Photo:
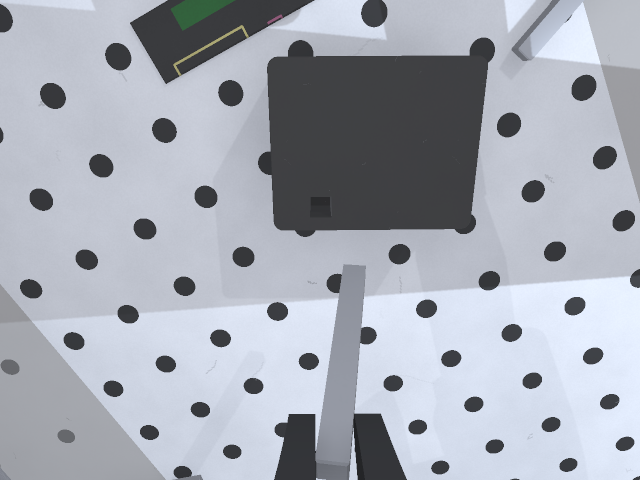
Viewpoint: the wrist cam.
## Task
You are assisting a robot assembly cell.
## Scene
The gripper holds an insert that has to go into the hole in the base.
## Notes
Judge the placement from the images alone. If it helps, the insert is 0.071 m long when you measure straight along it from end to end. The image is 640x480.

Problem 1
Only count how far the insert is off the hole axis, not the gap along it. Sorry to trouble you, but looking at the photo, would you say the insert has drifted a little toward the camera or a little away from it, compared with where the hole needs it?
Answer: away

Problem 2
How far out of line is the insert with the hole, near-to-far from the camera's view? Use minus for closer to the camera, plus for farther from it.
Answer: +19.1 mm

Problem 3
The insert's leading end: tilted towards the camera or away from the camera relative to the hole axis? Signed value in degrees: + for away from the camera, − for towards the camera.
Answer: -14

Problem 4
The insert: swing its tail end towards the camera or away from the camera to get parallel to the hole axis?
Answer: towards

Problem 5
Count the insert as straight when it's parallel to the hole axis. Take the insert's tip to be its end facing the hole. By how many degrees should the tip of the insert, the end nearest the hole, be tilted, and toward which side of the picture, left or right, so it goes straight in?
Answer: 10° to the left

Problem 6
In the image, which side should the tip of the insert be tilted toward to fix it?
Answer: Left

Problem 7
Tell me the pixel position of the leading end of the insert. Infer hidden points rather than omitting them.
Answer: (354, 272)

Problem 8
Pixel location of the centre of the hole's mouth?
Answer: (320, 207)

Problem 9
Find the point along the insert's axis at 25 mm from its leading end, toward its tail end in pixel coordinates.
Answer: (348, 324)

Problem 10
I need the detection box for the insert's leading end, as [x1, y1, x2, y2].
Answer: [344, 264, 364, 280]

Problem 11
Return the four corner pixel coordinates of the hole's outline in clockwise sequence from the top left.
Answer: (309, 196), (331, 196), (331, 217), (310, 217)

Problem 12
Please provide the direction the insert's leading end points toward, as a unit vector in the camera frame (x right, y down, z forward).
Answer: [0.13, -0.57, 0.81]

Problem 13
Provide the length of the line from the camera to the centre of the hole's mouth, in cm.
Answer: 17.3 cm

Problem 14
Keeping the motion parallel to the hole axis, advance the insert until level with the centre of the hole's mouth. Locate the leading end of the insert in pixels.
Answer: (350, 251)

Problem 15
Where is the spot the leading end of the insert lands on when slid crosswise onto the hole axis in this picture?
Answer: (321, 224)

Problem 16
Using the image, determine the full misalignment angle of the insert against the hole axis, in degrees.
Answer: 17°
